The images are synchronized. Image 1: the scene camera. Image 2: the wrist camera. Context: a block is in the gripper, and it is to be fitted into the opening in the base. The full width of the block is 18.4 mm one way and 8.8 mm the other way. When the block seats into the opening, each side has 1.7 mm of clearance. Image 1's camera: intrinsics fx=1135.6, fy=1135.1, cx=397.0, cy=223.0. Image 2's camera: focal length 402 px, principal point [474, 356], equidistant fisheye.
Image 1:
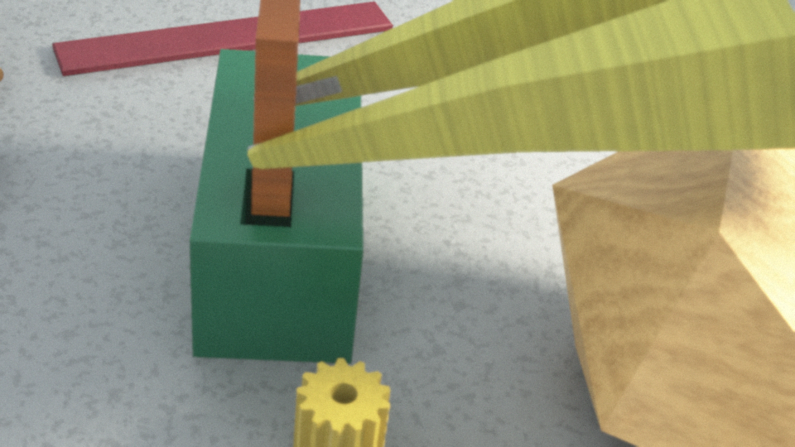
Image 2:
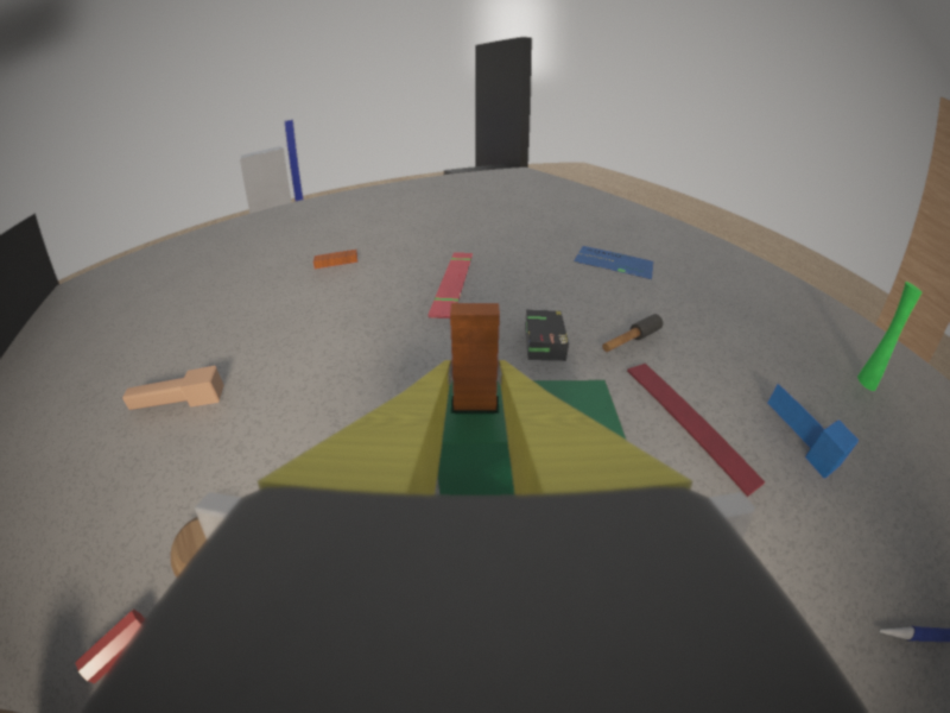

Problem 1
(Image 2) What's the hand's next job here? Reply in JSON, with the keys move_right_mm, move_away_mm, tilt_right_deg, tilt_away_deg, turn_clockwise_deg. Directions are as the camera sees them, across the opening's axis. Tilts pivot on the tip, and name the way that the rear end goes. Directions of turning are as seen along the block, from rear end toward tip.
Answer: {"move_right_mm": 0.1, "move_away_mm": 1.0, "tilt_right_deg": 0, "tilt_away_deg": 0, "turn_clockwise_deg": 0}
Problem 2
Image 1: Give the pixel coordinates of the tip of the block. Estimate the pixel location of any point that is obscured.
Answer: [272, 190]
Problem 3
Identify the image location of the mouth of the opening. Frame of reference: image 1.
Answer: [268, 197]
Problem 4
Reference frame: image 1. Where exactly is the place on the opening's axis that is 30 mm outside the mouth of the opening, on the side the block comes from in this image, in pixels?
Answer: [271, 95]
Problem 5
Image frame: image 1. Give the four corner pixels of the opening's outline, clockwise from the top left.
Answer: [246, 168], [294, 170], [291, 227], [239, 224]
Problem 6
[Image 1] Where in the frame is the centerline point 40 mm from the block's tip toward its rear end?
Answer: [277, 50]
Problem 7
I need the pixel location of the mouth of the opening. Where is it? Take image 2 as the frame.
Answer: [475, 404]
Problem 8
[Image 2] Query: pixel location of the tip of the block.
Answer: [474, 402]
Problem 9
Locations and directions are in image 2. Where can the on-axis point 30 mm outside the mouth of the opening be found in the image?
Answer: [475, 350]
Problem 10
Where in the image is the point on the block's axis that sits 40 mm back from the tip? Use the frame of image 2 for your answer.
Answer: [475, 327]
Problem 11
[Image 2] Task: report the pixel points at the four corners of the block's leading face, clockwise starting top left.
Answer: [454, 396], [495, 396], [495, 409], [454, 409]
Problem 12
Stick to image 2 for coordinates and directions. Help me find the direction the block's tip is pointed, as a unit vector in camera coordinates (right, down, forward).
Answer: [0.00, 0.80, 0.60]
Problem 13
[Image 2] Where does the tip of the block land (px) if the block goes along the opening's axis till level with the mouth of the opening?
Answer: [474, 406]
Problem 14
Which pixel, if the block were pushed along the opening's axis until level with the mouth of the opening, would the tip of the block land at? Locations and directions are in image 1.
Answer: [272, 197]
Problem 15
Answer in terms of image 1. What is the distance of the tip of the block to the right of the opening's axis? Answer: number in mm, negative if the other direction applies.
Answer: 1.0
